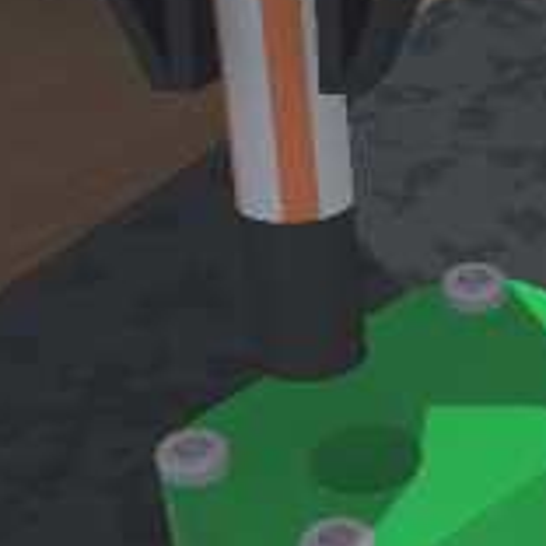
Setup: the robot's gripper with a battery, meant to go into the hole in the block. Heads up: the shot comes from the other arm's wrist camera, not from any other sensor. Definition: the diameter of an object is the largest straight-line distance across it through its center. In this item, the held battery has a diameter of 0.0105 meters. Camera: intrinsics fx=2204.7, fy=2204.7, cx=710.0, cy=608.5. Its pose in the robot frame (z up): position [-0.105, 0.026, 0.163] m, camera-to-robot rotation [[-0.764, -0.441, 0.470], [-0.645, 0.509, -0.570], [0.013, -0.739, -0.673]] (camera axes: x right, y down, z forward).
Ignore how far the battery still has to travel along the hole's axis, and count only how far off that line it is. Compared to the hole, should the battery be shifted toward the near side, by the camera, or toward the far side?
Toward the near side, 5.5 mm.

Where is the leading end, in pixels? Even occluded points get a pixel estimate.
(311, 361)

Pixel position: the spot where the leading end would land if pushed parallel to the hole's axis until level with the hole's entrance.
(320, 428)

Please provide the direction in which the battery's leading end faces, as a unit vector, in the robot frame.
[-0.14, 0.14, -0.98]

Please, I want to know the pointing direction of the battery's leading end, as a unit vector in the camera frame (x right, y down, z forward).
[0.00, 0.86, 0.51]

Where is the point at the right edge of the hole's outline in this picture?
(422, 452)

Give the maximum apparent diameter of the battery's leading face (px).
108

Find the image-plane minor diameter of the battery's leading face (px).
44

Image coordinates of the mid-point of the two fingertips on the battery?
(276, 81)

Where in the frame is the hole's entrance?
(365, 458)

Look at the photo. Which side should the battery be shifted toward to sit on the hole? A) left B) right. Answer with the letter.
B

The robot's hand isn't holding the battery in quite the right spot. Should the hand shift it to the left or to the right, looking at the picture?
It should shift it to the right.

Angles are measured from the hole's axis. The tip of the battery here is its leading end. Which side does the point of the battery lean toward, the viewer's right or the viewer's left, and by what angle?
The viewer's left, 2°

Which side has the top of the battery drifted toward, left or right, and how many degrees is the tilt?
Right, 2°

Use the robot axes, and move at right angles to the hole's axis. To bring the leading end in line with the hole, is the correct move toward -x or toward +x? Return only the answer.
-x

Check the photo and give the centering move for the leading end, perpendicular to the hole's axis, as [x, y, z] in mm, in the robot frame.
[-6.7, 0.4, 0.0]

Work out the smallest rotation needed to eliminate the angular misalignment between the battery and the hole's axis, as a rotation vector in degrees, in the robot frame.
[-8, -8, 0]

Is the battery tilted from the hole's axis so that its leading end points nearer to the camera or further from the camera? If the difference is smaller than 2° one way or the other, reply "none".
nearer

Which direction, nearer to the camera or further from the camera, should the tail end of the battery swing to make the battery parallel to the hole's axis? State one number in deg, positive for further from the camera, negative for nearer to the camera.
-11
